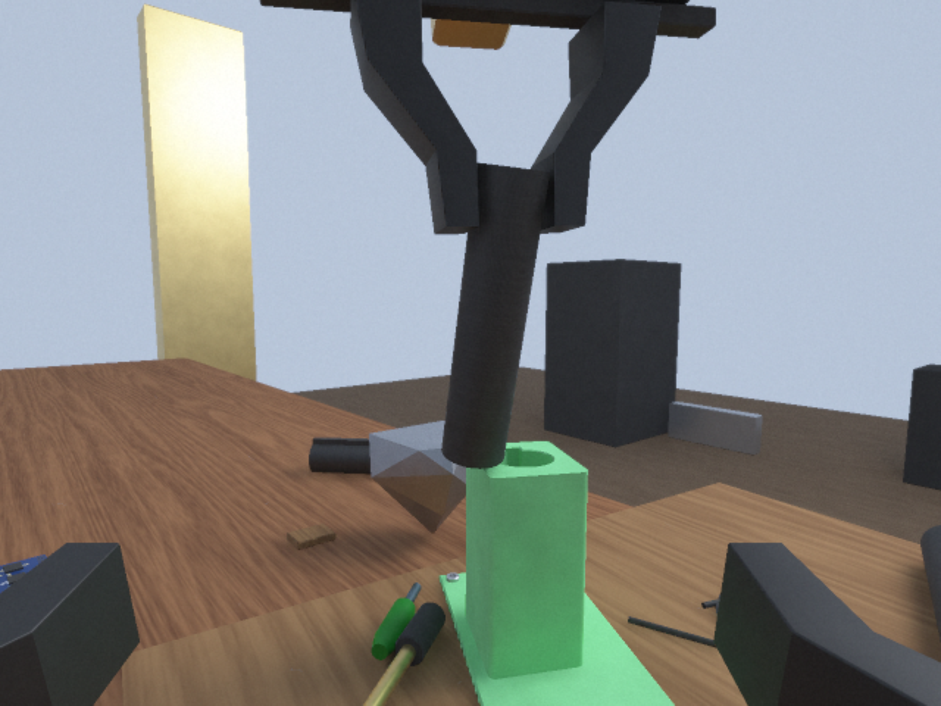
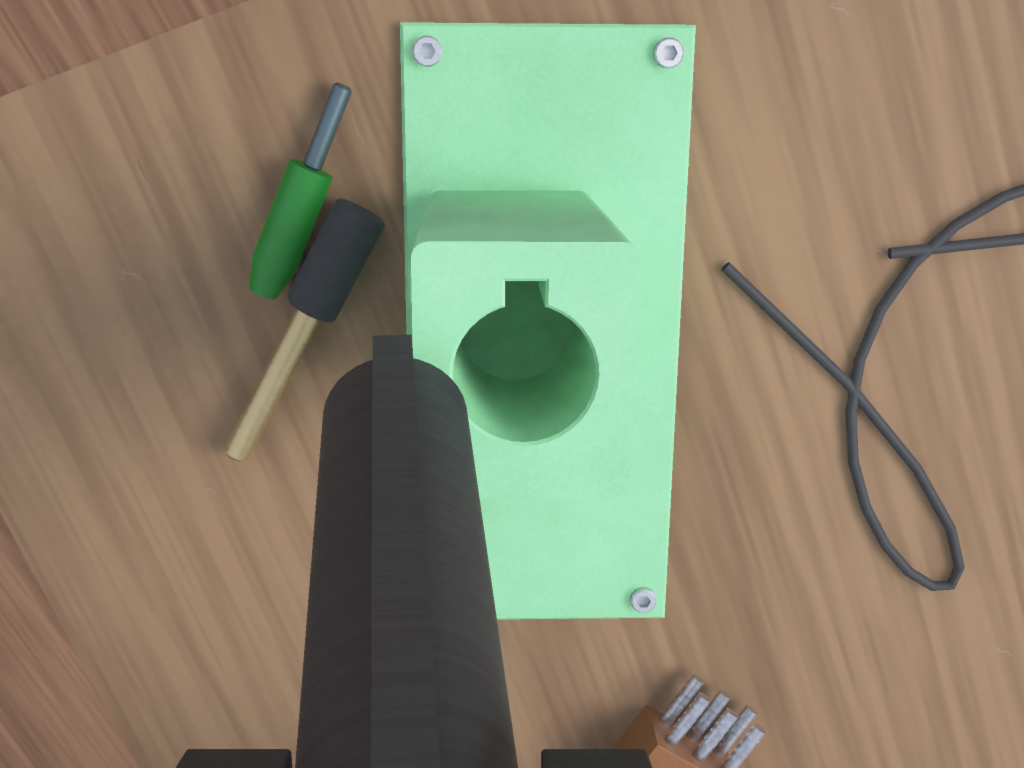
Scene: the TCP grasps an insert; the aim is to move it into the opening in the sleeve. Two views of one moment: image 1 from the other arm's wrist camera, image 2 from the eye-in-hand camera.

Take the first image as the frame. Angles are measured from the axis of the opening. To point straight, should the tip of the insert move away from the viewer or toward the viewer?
toward

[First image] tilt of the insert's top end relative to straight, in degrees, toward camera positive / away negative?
+12°

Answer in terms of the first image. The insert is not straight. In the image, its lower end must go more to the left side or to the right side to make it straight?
right

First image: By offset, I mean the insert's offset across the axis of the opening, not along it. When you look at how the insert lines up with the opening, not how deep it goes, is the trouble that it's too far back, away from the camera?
No

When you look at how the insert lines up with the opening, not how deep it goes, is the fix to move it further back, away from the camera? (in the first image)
Yes

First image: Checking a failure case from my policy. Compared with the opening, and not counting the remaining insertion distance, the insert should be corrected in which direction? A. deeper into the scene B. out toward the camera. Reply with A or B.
A

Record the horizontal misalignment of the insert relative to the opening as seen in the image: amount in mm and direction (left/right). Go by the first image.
17.4 mm left

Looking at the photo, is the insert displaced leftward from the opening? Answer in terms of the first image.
Yes

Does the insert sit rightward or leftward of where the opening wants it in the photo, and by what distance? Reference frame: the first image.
Leftward, 17.4 mm
